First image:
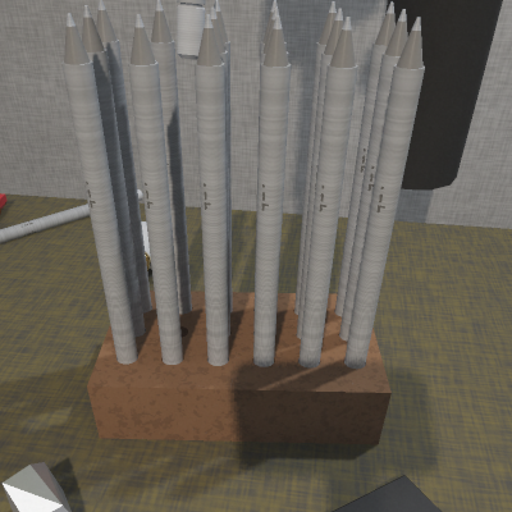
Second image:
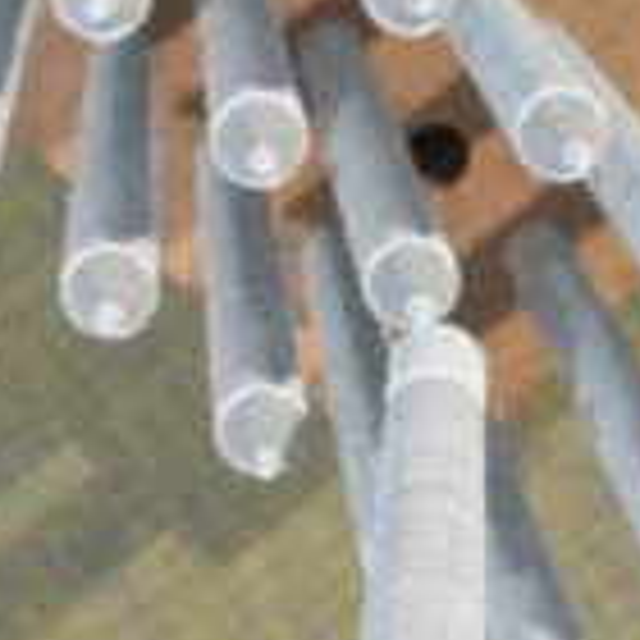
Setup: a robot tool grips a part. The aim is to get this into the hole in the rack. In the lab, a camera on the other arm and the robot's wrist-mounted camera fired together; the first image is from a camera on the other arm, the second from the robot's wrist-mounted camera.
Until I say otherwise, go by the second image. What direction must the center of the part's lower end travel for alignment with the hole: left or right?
right
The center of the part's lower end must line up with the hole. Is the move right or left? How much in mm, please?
right, 9.2 mm
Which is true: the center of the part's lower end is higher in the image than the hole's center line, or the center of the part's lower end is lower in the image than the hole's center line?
higher
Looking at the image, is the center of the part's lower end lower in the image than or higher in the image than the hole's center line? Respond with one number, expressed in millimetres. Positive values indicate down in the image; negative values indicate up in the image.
-4.1
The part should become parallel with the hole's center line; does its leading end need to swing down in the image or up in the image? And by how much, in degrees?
down, 1.7°
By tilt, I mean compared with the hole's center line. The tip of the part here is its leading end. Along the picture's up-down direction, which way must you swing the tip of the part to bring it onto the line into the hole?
Downward
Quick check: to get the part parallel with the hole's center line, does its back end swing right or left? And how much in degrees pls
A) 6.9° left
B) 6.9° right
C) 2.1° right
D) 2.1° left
B
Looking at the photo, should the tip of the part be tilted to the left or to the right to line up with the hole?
To the left.
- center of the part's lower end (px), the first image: (190, 58)
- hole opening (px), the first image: (178, 331)
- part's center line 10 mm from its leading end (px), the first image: (191, 13)
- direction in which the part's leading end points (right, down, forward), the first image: [-0.08, 0.82, 0.57]
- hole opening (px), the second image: (436, 157)
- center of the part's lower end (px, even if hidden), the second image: (436, 365)
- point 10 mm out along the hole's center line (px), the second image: (445, 178)
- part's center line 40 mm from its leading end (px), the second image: (426, 573)
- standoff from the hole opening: 88.7 mm
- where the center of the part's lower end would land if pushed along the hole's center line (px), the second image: (352, 122)
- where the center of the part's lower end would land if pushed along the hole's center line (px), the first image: (203, 327)
